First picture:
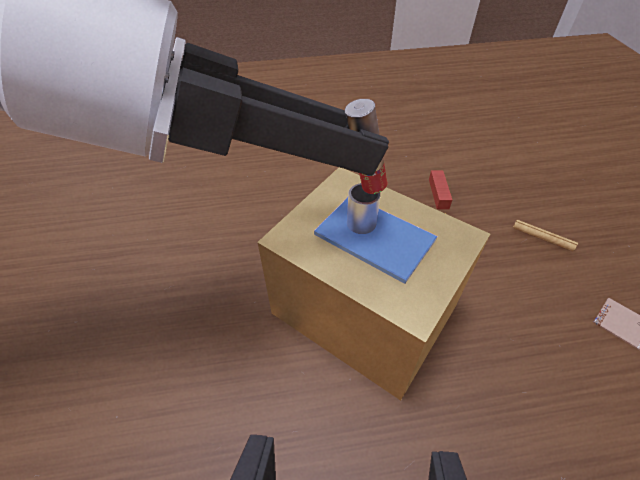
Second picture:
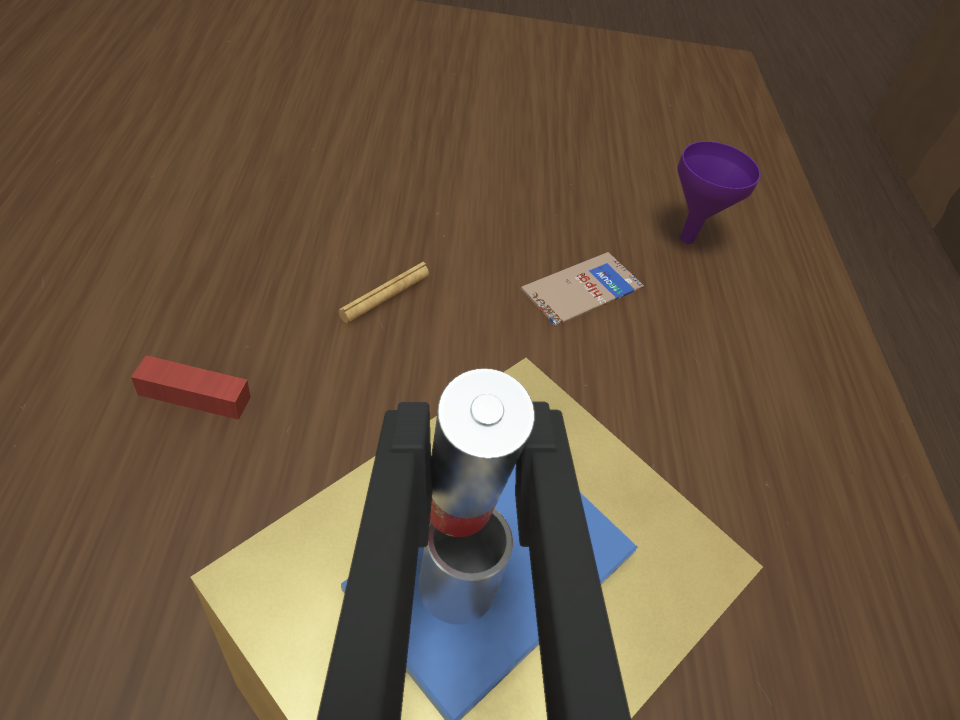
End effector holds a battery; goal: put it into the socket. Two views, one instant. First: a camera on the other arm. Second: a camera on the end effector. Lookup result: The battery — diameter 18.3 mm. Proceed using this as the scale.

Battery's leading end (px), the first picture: [374, 185]
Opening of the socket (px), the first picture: [364, 193]
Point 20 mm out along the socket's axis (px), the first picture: [366, 171]
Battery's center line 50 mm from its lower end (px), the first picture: [363, 127]
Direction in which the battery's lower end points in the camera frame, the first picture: [0.24, 0.61, 0.75]
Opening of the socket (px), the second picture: [470, 538]
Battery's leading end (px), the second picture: [458, 503]
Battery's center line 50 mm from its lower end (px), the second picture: [478, 439]
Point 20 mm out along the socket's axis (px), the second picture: [480, 501]
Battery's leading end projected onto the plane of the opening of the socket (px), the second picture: [457, 508]
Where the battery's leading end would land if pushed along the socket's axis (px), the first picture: [374, 188]
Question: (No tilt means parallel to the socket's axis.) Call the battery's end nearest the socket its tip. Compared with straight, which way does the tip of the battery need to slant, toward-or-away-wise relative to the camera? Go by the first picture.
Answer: Toward the camera
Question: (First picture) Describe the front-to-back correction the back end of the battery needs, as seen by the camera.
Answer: Leaning away from the camera
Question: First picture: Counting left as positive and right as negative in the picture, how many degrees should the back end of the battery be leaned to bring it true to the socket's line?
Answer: -13°
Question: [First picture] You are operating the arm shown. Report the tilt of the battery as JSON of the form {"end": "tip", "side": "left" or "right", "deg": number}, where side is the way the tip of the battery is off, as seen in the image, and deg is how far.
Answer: {"end": "tip", "side": "right", "deg": 13}
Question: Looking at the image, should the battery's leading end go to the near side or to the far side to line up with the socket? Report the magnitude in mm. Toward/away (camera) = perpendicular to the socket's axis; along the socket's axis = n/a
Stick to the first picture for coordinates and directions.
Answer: Near side, 6.2 mm
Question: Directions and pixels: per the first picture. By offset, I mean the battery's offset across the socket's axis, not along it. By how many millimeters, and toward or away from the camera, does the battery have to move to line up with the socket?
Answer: 6.2 mm toward the camera.
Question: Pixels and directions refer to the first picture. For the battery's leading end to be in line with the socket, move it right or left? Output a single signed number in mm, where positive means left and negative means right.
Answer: 6.6
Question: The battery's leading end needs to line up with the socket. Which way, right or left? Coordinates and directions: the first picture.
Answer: Left
